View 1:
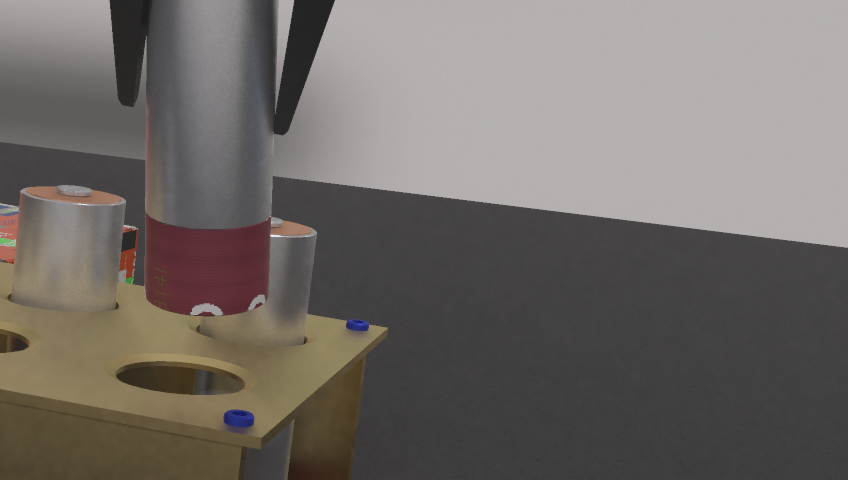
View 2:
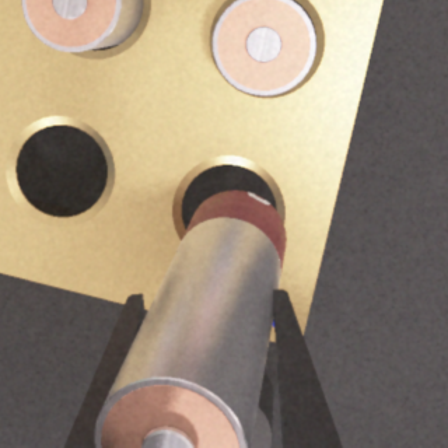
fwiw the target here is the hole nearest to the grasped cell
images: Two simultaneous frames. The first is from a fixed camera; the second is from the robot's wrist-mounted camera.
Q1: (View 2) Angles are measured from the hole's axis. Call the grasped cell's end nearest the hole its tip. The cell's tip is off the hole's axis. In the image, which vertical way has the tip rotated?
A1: Up
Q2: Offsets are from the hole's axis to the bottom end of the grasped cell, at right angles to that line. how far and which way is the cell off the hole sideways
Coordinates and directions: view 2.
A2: 3.1 mm right
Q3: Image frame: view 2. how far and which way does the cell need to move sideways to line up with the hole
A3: 3.1 mm left
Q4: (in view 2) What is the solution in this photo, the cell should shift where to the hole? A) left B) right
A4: A
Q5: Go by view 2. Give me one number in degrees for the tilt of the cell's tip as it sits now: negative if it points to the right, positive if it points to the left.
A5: -4°
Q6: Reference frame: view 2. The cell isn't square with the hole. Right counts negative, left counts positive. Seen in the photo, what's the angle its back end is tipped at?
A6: 4°
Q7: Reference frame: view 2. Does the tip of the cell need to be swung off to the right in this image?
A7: No.
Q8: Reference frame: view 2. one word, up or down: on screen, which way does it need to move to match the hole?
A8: up
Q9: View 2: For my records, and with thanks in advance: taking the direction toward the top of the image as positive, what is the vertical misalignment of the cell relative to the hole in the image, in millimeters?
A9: -1.6 mm
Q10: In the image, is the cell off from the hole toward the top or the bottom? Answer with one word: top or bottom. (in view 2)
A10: bottom
